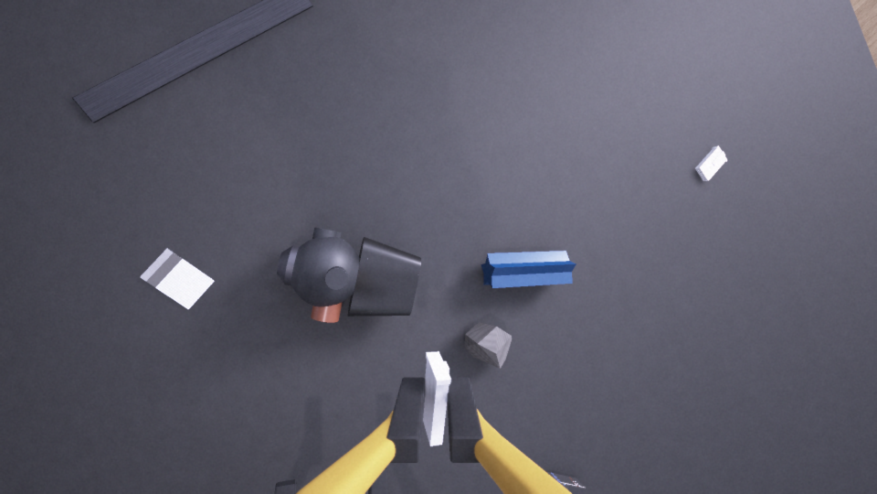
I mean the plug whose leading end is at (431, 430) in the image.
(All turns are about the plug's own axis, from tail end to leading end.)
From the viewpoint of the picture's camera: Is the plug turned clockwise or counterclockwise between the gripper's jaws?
Counterclockwise
